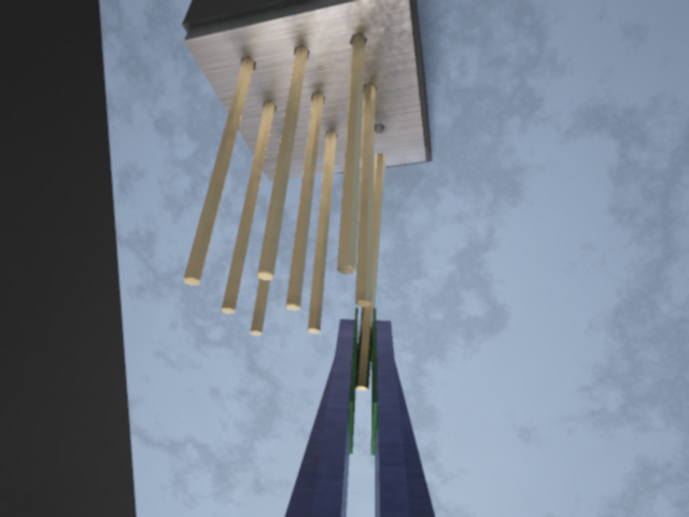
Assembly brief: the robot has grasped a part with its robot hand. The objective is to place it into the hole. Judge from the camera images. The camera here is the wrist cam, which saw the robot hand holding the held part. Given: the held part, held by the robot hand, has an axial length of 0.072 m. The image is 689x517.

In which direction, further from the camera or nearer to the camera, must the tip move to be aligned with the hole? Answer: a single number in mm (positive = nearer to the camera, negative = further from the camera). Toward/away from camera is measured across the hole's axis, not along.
3
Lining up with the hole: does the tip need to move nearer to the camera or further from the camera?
Nearer
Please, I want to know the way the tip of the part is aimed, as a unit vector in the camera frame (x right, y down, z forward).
[0.10, -0.88, 0.46]
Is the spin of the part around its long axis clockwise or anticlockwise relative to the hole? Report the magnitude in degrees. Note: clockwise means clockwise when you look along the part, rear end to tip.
Can't tell exactly from this view: probably between 25° clockwise and 5° anticlockwise. I'd look again from closer, or from another side.
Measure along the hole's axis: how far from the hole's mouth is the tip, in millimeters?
9 mm
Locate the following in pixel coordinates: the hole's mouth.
x=378, y=128
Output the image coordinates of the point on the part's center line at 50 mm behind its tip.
x=368, y=301
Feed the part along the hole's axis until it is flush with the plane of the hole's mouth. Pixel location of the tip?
x=380, y=135
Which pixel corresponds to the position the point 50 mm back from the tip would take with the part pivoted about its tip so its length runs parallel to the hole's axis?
x=379, y=299
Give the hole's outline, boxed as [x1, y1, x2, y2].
[372, 124, 384, 133]
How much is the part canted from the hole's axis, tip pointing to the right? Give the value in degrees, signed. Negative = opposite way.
3
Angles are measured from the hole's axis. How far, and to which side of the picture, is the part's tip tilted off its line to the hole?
3° to the right
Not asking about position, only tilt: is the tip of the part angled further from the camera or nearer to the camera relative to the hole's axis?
Nearer
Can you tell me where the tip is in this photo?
x=380, y=155
